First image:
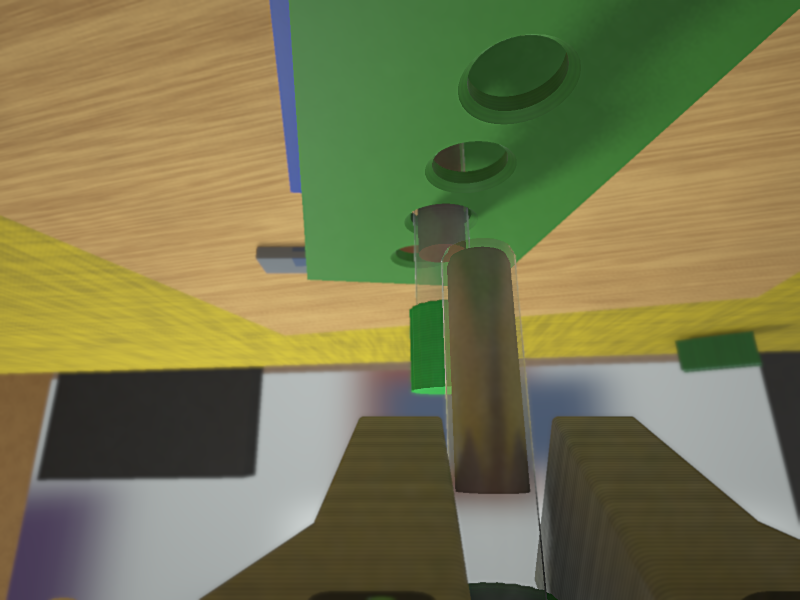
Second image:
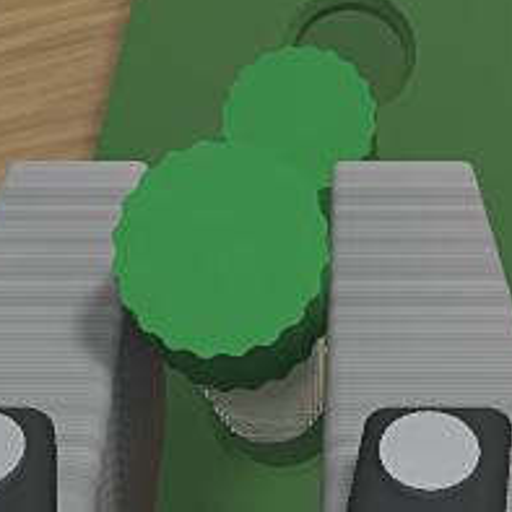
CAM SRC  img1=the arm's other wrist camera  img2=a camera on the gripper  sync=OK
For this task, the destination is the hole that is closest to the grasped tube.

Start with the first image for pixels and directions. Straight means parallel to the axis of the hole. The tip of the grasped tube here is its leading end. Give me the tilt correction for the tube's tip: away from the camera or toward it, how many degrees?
Toward the camera, 2.3°

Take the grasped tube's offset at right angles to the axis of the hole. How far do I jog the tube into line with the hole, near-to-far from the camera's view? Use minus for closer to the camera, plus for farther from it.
+0.7 mm

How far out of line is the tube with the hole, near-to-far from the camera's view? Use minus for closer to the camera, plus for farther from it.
-0.7 mm

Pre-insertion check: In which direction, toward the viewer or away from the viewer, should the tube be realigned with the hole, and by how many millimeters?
Away from the viewer, 0.7 mm
